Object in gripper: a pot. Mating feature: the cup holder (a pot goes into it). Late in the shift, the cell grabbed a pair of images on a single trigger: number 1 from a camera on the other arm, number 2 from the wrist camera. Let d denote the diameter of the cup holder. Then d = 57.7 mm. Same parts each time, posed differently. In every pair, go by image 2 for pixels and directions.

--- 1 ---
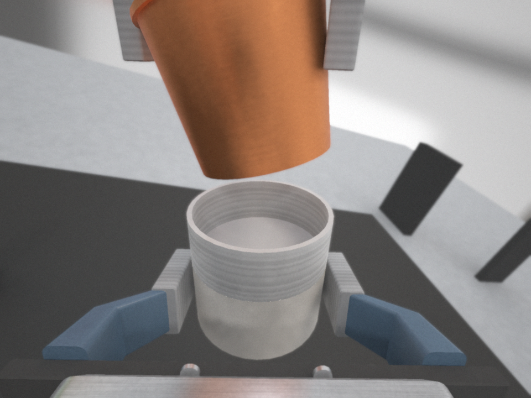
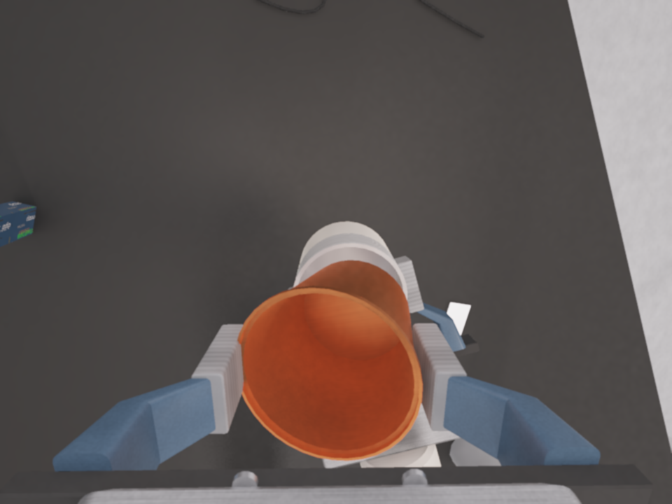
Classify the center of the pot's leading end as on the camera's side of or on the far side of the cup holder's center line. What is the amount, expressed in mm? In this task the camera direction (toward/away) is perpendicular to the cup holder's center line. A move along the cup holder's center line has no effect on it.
3 mm to the camera's side
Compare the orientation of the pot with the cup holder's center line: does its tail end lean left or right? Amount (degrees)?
15 degrees left
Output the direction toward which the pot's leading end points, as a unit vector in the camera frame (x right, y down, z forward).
[0.24, -0.26, 0.94]

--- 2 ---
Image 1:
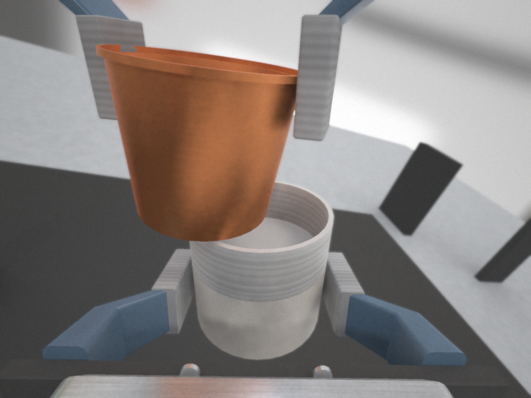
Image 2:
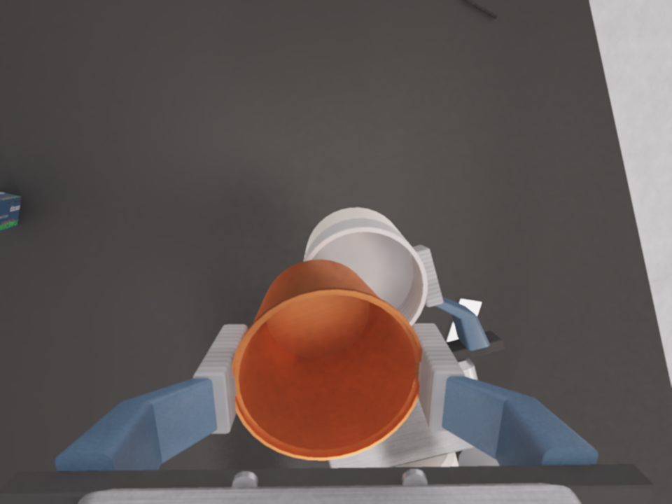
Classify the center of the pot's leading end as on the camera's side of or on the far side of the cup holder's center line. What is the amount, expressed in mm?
7 mm to the far side
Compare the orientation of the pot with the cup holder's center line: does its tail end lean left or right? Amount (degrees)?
6 degrees right
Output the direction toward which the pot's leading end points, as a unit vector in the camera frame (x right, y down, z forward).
[-0.12, -0.27, 0.96]

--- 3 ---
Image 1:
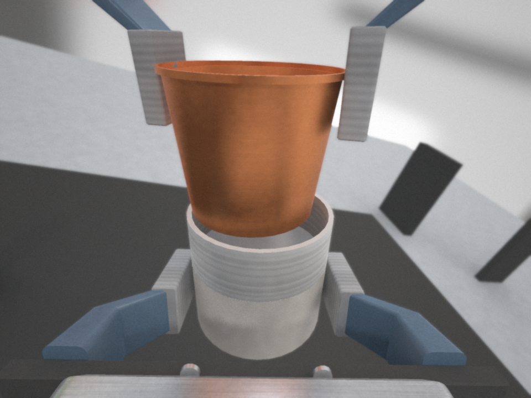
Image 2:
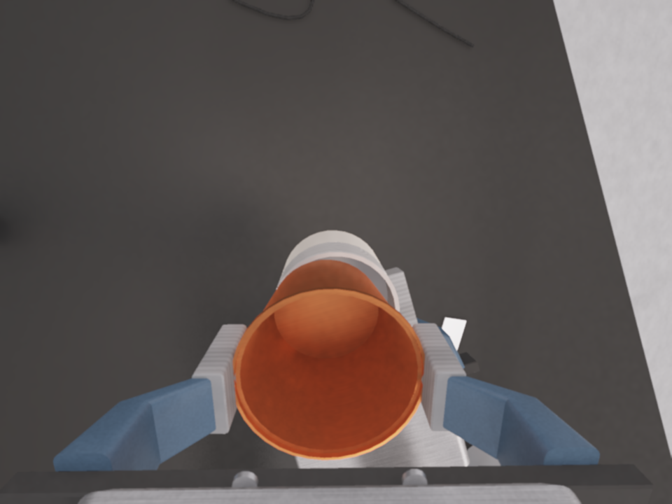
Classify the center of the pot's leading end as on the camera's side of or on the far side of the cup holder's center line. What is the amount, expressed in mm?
2 mm to the camera's side
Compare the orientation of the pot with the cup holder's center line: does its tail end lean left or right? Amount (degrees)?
0 degrees
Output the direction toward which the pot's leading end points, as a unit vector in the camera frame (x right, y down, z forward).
[-0.05, -0.26, 0.96]

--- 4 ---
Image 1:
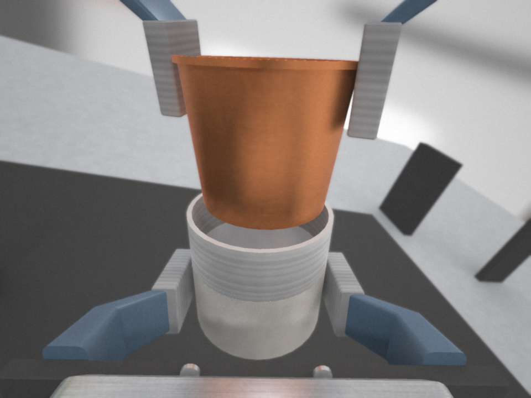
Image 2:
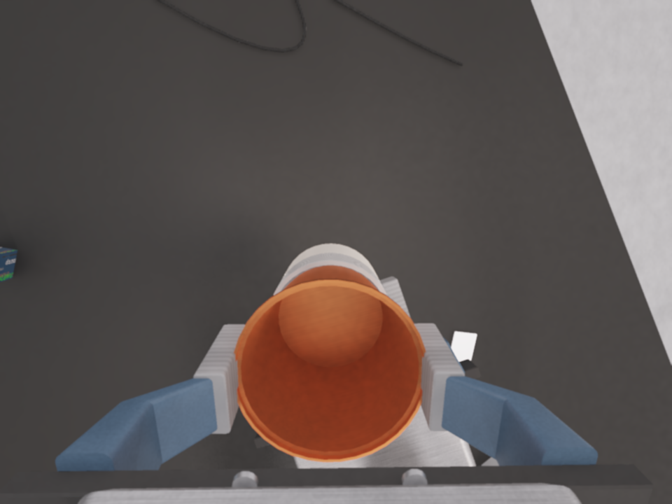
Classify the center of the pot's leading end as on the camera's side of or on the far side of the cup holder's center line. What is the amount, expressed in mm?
4 mm to the camera's side
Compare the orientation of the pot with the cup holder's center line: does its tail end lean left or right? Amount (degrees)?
0 degrees
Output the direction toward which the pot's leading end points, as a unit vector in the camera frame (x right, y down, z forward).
[-0.01, -0.17, 0.99]

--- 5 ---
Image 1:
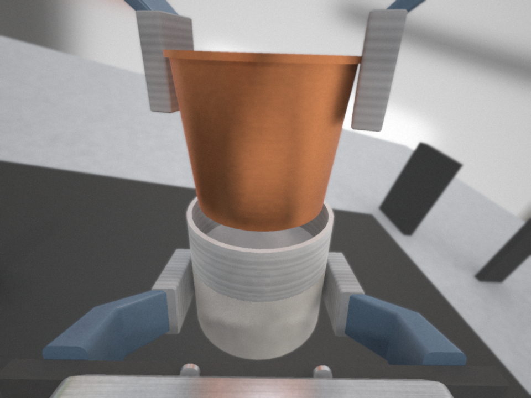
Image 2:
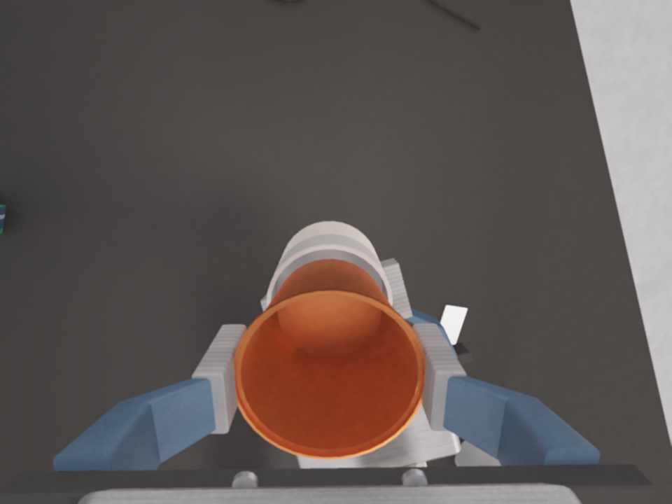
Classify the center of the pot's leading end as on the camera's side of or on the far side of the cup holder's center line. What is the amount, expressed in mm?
0 mm
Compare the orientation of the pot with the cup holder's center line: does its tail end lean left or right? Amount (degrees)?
0 degrees
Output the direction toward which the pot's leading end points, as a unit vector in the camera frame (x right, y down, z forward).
[-0.02, -0.28, 0.96]

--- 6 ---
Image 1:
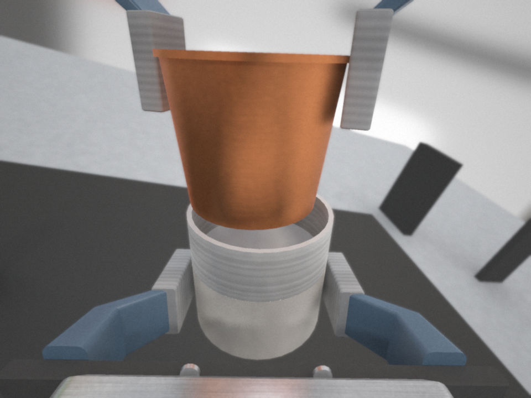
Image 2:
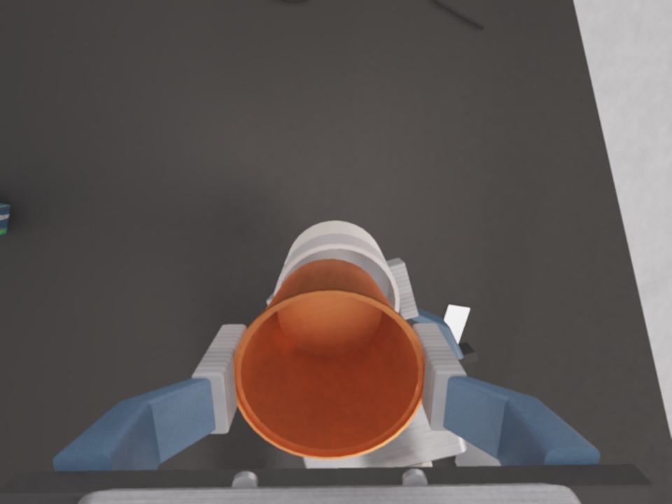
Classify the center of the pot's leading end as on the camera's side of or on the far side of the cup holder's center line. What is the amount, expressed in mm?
0 mm
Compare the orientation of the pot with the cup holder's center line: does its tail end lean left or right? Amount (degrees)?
0 degrees
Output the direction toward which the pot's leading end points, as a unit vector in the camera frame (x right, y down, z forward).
[-0.02, -0.28, 0.96]
